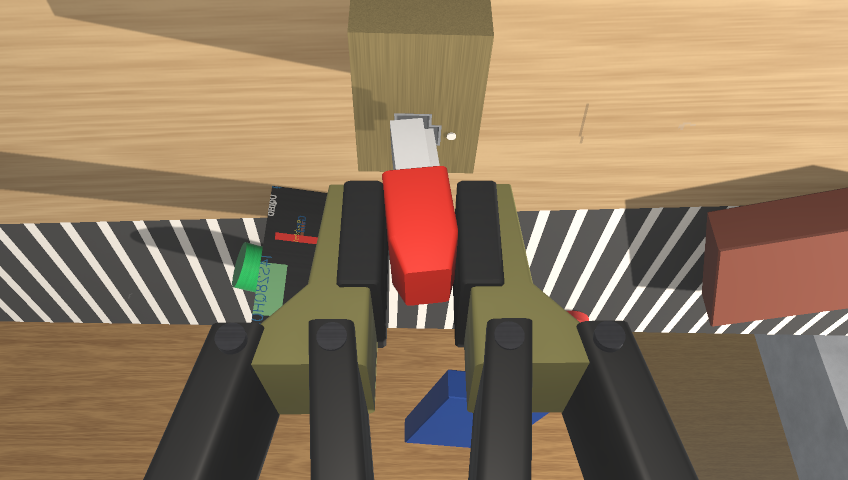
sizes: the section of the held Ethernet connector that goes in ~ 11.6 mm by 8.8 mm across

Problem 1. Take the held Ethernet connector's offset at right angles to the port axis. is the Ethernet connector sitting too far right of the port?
no
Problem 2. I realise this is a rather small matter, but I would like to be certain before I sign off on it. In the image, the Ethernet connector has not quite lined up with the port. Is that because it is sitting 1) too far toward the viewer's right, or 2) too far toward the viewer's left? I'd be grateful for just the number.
2
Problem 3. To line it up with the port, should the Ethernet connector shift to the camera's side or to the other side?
the other side
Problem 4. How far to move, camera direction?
4.3 mm away from the camera.
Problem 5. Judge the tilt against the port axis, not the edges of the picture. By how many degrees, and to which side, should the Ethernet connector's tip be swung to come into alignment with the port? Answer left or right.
6.5 degrees, right
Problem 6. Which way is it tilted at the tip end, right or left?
left
